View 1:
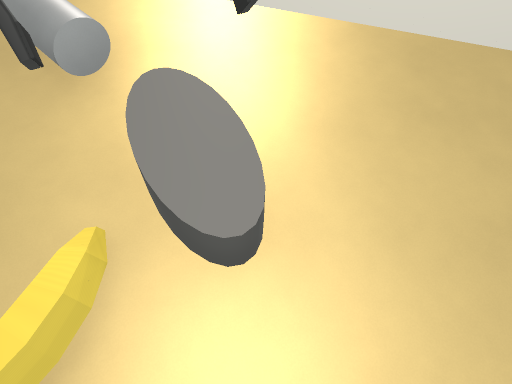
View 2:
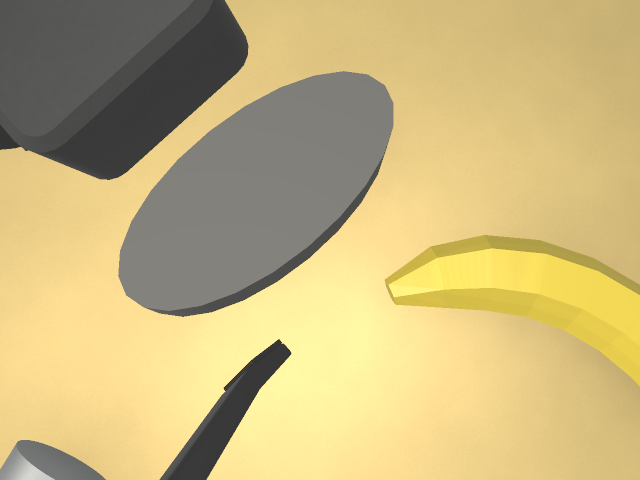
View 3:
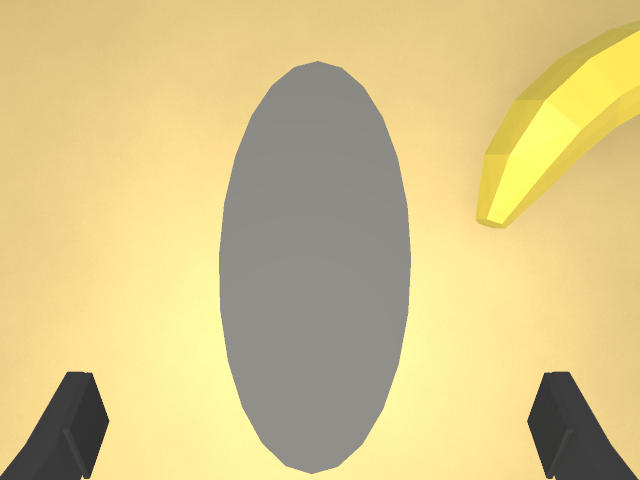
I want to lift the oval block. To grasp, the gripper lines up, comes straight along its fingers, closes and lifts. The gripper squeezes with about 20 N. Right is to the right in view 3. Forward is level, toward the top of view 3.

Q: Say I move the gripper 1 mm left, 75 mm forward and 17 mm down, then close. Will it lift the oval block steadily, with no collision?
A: No.

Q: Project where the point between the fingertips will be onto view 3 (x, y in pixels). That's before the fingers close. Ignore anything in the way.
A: (313, 105)
